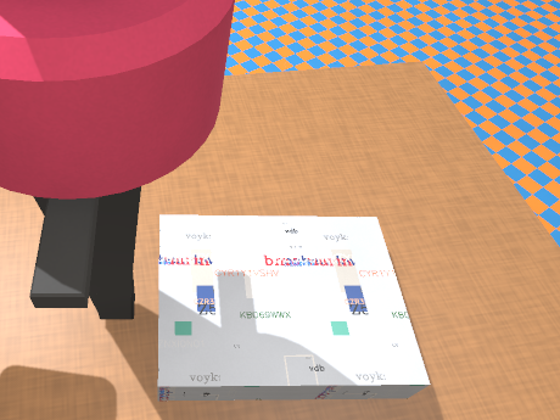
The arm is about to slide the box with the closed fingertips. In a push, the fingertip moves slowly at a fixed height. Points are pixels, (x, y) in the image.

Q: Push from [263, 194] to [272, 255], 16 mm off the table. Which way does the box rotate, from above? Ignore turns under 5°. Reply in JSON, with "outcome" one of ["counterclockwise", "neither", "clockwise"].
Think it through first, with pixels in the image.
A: In the image, it goes mostly down.
The center of mass is at [276, 301]. Projected to the push's height, it's at [278, 296].
The push's line passes through the center of mass.
Pushing down, through the center of mass, slides it with almost no turn.
Answer: {"outcome": "neither"}
